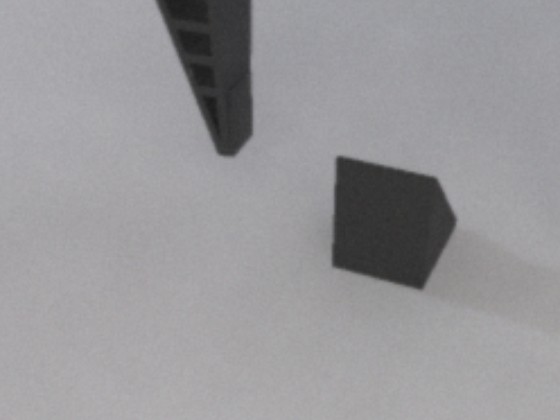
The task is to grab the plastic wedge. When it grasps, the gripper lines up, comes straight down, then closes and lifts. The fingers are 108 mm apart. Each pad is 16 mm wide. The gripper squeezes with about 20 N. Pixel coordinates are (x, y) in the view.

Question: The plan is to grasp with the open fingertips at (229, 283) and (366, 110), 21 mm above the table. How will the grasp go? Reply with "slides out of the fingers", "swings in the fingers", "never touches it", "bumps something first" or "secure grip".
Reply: never touches it
